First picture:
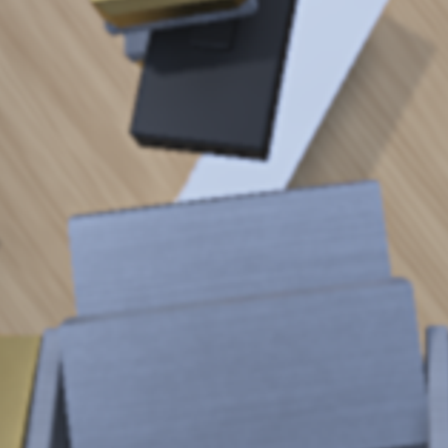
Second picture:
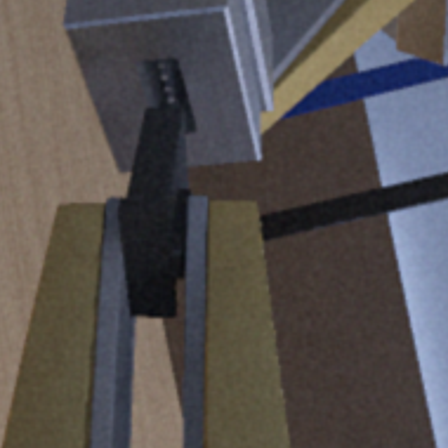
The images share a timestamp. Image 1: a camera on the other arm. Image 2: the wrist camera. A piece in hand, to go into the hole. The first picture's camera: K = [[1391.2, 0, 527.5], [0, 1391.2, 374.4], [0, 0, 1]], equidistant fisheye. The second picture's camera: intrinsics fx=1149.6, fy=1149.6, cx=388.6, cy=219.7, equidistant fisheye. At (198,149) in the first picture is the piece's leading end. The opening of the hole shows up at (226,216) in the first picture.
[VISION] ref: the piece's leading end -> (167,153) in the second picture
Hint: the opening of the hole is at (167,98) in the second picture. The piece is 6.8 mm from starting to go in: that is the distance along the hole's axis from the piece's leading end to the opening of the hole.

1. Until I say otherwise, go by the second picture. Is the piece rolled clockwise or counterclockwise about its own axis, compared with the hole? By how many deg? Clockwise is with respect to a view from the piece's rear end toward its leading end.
clockwise, 7 degrees
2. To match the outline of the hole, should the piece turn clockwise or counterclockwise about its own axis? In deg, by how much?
counterclockwise, 7 degrees
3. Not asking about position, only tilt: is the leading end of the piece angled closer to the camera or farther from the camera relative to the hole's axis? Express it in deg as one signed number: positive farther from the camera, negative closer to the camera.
+15
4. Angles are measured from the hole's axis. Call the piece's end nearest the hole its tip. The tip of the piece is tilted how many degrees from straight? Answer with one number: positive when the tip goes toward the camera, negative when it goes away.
-15°
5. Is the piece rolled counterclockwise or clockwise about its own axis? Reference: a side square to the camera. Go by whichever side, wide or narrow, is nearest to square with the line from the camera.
counterclockwise
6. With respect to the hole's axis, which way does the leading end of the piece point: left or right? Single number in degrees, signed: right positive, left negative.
+4
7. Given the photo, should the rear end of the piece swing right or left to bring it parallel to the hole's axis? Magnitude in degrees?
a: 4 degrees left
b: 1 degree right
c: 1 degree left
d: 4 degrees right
d
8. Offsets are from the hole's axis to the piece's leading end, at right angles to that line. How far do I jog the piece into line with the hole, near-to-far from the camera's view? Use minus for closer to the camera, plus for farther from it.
-1.9 mm
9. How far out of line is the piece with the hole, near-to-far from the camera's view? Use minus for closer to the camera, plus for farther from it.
+1.9 mm
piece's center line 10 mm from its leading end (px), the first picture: (217,49)
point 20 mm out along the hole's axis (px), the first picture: (206,13)
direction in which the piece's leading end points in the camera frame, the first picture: [-0.13, 0.98, -0.13]
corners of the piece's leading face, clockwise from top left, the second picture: (145,105), (184,106), (189,197), (151,197)
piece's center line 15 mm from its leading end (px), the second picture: (152,236)
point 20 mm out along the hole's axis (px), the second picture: (159,238)
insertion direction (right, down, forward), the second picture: [-0.07, -0.81, 0.58]
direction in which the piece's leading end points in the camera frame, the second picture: [-0.05, -0.63, 0.78]
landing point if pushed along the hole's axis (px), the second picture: (170,109)
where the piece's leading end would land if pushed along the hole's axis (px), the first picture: (205,219)
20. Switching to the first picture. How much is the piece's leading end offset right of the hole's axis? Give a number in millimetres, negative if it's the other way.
-1.9
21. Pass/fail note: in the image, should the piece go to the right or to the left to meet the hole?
To the right
